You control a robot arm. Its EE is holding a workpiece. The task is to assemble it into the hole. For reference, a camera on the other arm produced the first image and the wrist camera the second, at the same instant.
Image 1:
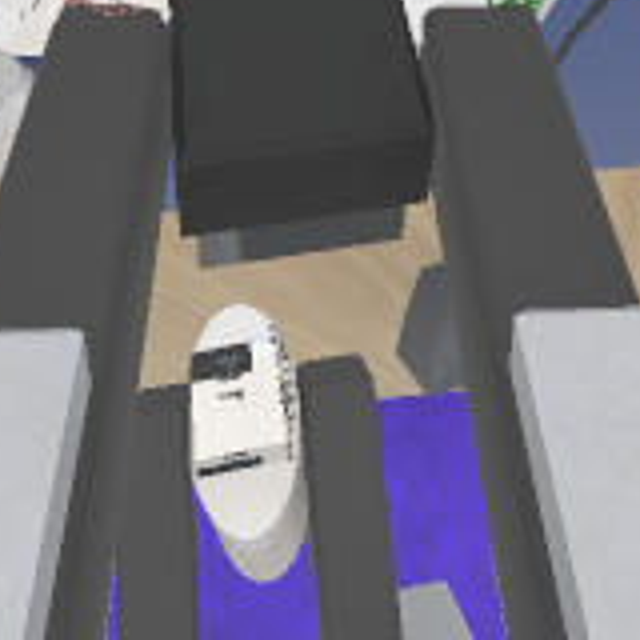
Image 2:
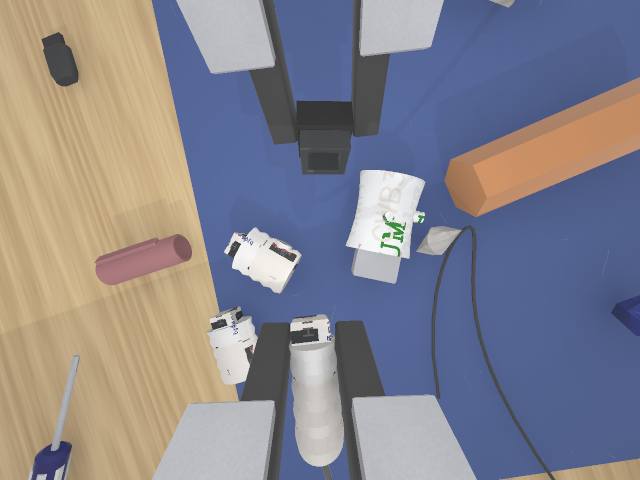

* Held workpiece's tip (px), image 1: [236, 396]
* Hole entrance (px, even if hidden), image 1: [288, 158]
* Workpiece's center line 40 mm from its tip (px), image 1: [258, 466]
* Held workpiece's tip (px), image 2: [309, 318]
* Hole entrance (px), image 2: [324, 163]
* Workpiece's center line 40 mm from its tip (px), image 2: [319, 425]
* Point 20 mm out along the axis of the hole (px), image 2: [325, 203]
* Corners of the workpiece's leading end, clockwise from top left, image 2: [293, 317], [325, 313], [327, 318], [291, 323]
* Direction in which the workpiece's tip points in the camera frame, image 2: [-0.10, -0.98, 0.16]
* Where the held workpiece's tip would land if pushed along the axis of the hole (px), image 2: [309, 165]
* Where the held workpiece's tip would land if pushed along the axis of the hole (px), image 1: [226, 152]

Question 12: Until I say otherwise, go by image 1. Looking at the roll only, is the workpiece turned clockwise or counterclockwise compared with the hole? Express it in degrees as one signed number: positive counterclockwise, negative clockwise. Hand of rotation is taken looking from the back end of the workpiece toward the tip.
0.0

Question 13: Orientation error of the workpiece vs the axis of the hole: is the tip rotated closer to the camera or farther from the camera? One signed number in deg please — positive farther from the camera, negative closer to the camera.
-3.8

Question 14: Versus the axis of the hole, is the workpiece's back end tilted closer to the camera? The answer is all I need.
No

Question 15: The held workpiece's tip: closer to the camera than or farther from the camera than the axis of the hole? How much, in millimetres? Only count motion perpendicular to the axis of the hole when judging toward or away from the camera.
Farther, 1 mm

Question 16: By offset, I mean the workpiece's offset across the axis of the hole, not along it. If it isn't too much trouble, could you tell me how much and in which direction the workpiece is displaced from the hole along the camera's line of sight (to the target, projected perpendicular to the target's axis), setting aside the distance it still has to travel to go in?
1 mm away from the camera

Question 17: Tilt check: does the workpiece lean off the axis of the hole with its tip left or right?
Left
